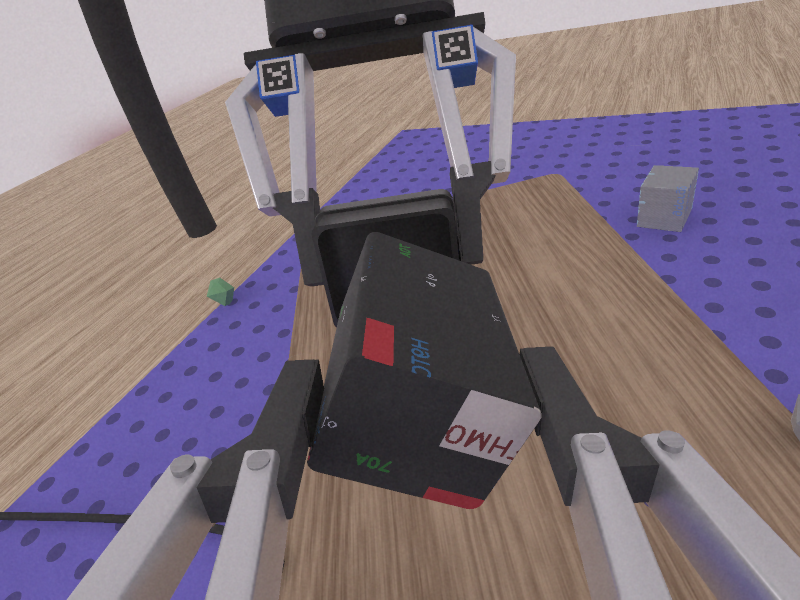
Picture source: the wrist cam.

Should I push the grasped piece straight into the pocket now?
Not yet. Swing the grasped piece's back end 3.0 degrees nearer to the camera, pivoting on its tip. Turn it 29.2 degrees anticlockwise, as seen from its back end. Shift the grasped piece 0.89 cm to the left and 0.21 cm nearer to the camera. Then slide it straight in.
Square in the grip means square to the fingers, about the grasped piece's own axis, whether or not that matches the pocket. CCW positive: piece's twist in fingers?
-24.2°
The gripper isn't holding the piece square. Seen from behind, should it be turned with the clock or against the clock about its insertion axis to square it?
It should be turned against the clock.
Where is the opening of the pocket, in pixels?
[390, 272]
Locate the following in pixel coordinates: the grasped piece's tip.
[413, 294]
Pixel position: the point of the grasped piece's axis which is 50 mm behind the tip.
[418, 382]
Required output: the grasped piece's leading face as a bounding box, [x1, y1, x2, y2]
[338, 228, 493, 352]
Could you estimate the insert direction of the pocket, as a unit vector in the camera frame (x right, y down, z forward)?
[0.00, -0.45, 0.89]
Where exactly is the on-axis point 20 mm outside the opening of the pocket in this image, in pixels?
[388, 294]
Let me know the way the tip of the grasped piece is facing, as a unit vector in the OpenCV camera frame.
[-0.01, -0.49, 0.87]
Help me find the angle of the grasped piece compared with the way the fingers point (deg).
0.0 degrees
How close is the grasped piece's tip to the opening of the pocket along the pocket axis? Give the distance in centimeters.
1.58 cm
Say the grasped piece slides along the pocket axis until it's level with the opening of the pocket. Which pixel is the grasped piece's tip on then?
[413, 277]
